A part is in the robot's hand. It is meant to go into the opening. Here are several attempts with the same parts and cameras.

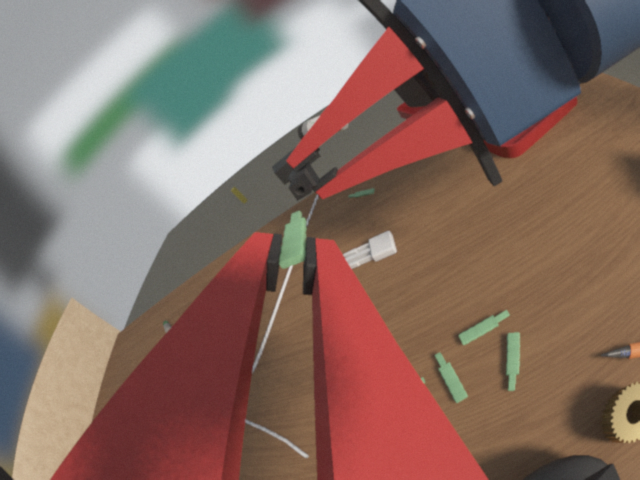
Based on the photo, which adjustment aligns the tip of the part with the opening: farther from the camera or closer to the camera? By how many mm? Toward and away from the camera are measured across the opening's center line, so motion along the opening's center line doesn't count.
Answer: Closer, 0.1 mm
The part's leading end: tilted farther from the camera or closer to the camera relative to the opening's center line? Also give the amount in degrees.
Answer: Farther, 5 deg
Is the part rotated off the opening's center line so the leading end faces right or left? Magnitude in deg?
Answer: Left, 4 deg
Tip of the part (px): (296, 214)
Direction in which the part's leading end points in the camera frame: [-0.05, -0.47, 0.88]
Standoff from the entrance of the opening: 22.6 mm

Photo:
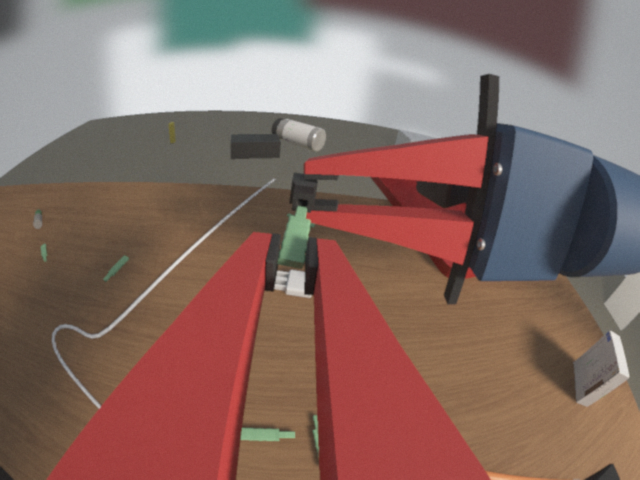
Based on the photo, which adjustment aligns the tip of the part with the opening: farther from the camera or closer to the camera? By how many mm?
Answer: Closer, 1.1 mm
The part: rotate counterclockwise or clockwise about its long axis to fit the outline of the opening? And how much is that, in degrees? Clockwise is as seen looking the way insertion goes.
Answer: Counterclockwise, 3 deg
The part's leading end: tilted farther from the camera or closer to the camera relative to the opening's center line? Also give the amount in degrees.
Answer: Closer, 5 deg
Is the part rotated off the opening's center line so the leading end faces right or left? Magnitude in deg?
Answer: Right, 4 deg
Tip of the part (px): (301, 209)
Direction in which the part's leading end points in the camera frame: [0.03, -0.54, 0.84]
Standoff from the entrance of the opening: 4.0 mm

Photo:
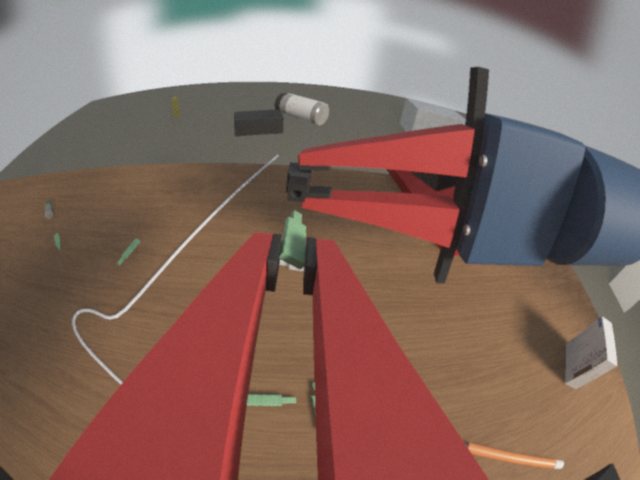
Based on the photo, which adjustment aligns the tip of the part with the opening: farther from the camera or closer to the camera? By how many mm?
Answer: Closer, 1.3 mm
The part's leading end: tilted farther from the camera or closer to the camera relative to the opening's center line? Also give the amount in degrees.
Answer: Farther, 7 deg
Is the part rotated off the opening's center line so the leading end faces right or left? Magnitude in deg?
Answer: 0 deg
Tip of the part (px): (296, 214)
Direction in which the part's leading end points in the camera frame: [-0.05, -0.47, 0.88]
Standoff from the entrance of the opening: 14.7 mm

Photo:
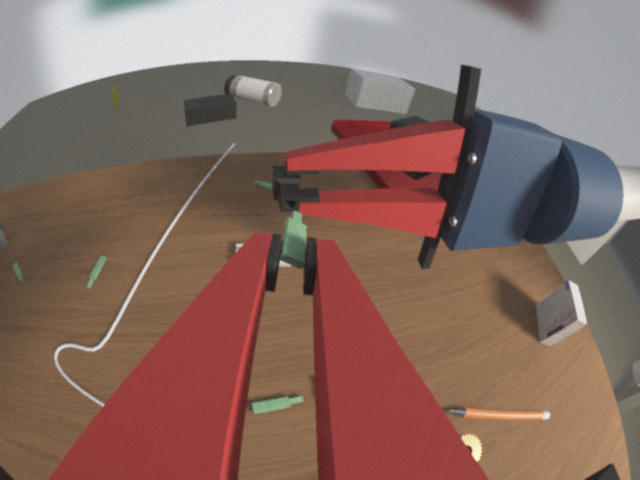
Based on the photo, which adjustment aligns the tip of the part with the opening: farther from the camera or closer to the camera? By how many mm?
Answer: Closer, 0.6 mm
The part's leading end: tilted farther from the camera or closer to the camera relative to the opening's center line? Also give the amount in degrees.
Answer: Farther, 15 deg
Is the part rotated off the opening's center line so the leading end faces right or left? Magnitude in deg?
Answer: Right, 8 deg
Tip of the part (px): (296, 214)
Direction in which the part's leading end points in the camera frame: [-0.05, -0.47, 0.88]
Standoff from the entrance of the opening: 6.9 mm

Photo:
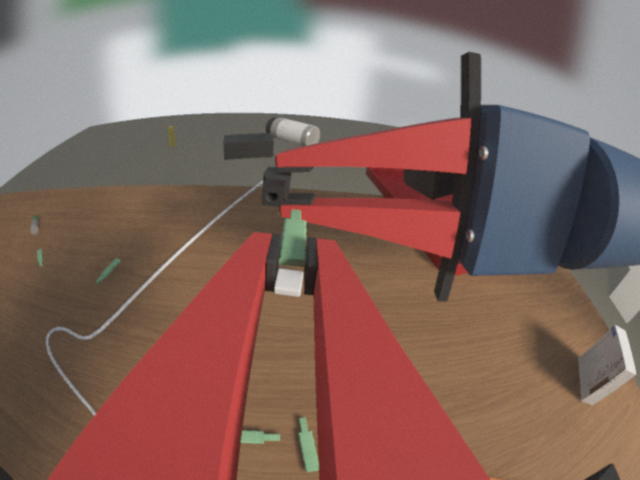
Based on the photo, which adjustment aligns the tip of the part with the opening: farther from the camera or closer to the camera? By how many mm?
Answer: Closer, 3.5 mm
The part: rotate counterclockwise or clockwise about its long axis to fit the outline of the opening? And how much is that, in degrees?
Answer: 0 deg
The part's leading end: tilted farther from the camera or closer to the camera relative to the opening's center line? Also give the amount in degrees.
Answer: Closer, 2 deg
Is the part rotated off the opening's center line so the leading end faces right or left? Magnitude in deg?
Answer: Left, 1 deg
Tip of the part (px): (296, 212)
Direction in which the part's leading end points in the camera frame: [-0.06, -0.50, 0.87]
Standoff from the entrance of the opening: 0.7 mm

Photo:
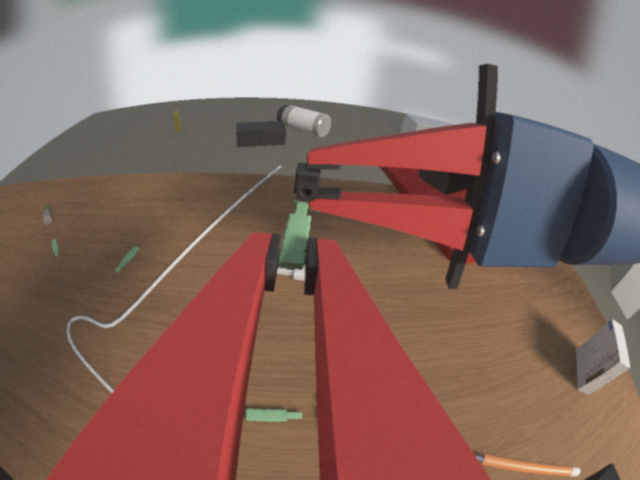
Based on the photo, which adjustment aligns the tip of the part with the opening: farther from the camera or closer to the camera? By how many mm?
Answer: Closer, 1.0 mm
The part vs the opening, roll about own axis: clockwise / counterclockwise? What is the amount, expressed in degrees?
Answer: Counterclockwise, 2 deg
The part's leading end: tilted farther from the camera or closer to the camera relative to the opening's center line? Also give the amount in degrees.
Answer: Closer, 7 deg
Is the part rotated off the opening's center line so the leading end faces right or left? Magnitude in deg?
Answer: Right, 3 deg
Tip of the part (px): (302, 204)
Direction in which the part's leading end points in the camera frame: [0.04, -0.61, 0.79]
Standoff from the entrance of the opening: 10.2 mm

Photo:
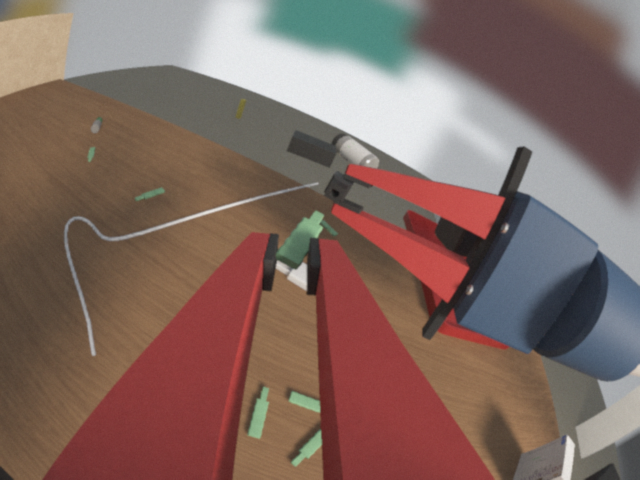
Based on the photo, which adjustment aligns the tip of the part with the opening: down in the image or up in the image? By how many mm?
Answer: Up, 3.2 mm
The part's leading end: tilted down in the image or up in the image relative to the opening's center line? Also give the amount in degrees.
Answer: Up, 7 deg
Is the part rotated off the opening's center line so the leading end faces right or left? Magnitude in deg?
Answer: Right, 4 deg
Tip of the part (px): (318, 214)
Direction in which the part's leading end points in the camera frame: [0.25, -0.46, 0.85]
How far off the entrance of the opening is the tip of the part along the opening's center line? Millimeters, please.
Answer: Hard to tell from nearly end-on: roughly 21 to 33 mm. A look from the side would help.

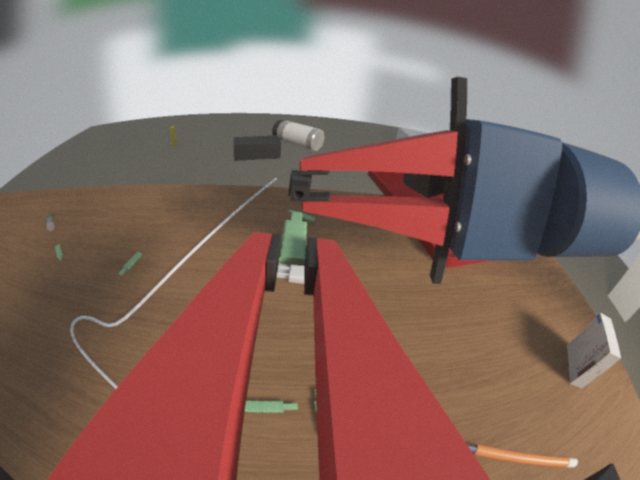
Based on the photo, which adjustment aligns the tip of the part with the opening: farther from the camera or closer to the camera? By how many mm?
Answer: 0.0 mm
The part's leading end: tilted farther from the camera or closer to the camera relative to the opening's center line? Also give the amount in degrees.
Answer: 0 deg
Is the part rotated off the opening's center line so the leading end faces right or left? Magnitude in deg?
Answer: 0 deg
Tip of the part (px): (296, 214)
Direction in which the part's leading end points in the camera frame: [-0.05, -0.47, 0.88]
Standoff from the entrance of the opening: 23.6 mm
